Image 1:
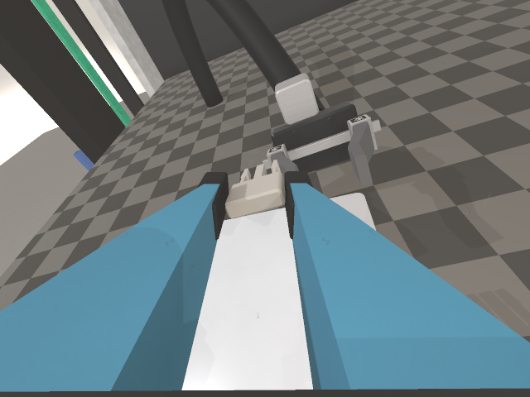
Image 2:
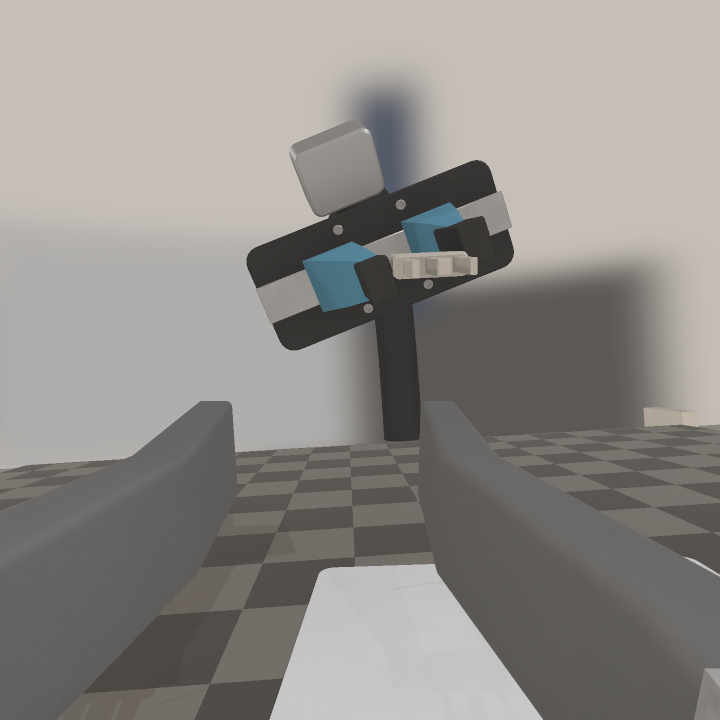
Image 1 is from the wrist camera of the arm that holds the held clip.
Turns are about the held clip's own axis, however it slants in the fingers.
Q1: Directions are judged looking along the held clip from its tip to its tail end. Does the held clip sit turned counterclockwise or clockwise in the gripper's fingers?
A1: Clockwise

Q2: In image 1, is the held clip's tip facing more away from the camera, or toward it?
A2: Away

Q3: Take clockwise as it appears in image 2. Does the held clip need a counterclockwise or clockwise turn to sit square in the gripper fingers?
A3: Counterclockwise
